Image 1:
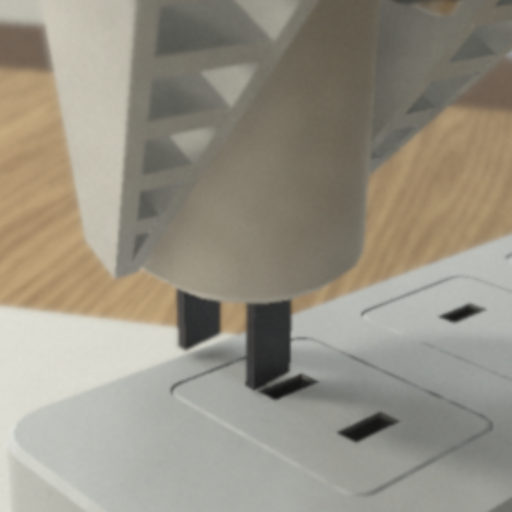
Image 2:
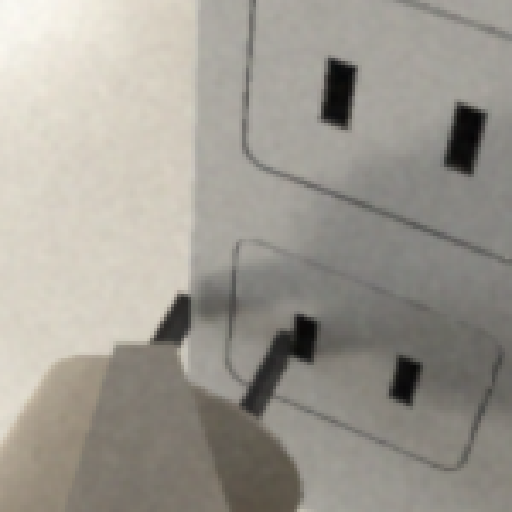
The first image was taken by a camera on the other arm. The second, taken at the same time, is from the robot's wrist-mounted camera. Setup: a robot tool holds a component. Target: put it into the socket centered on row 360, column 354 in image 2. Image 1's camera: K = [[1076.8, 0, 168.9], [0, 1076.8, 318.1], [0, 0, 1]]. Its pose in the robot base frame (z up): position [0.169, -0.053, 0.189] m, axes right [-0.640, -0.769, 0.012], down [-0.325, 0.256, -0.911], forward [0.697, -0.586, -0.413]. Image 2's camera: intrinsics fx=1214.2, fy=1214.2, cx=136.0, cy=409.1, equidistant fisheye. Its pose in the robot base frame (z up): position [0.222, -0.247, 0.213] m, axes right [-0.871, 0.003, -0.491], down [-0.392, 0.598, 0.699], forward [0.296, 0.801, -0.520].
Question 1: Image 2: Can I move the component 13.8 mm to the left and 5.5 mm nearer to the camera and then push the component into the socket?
No. That move goes the wrong way. Swing the component's back end 4 degrees to the left and 5 degrees nearer to the camera, pivoting on its tip. Move the component 13.8 mm to the right and 5.5 mm nearer to the camera. Then slide it straight in.
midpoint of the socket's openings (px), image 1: (327, 406)
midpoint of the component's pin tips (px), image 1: (232, 361)
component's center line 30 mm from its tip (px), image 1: (232, 138)
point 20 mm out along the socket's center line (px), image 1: (340, 249)
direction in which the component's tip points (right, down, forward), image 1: [0.03, 0.87, 0.50]
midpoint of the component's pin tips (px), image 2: (235, 325)
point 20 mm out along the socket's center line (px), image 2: (279, 489)
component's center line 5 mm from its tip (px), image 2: (217, 357)
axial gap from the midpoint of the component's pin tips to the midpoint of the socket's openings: 0.7 mm
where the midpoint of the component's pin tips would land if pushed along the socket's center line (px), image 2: (238, 321)
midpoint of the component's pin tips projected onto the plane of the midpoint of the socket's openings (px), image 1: (232, 366)

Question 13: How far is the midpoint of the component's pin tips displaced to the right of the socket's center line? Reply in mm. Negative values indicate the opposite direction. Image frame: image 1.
-11.9

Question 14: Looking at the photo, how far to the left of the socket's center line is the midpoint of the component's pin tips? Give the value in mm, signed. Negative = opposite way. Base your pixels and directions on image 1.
11.9
